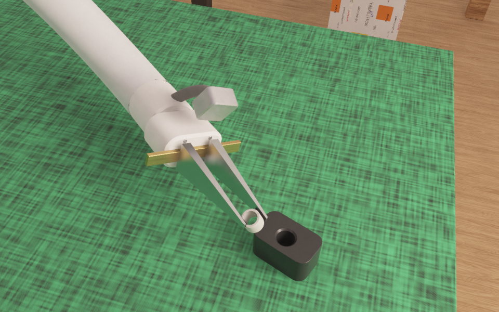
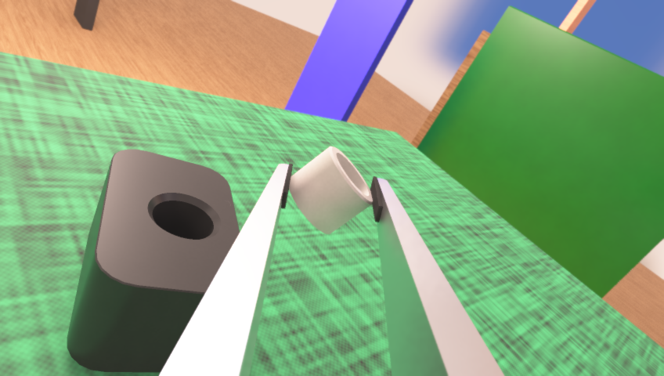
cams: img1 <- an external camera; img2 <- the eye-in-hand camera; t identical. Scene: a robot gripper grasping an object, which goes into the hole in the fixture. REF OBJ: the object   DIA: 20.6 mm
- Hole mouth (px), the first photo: (285, 237)
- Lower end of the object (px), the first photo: (254, 223)
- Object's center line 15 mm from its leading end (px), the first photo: (250, 218)
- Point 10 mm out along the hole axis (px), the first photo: (286, 231)
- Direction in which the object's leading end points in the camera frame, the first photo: [0.28, 0.48, 0.83]
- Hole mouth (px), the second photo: (185, 215)
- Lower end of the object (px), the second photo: (310, 205)
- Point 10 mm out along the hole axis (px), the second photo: (195, 191)
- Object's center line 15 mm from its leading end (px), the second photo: (350, 175)
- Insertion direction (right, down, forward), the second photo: [-0.46, 0.79, 0.40]
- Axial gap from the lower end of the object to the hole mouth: 30.7 mm
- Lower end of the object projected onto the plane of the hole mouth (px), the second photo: (269, 278)
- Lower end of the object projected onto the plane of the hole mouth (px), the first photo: (253, 240)

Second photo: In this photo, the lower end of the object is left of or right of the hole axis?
Right

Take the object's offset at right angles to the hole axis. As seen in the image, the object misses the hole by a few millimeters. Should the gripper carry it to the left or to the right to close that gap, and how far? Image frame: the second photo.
To the left, 33.8 mm

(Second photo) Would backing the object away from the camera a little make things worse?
No

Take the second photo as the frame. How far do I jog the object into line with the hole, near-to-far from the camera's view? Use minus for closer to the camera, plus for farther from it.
+13.2 mm

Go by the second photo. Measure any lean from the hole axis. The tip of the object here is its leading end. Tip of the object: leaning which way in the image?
Left

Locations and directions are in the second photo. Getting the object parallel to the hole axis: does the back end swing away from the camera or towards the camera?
Towards

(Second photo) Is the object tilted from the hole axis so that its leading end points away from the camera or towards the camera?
Towards
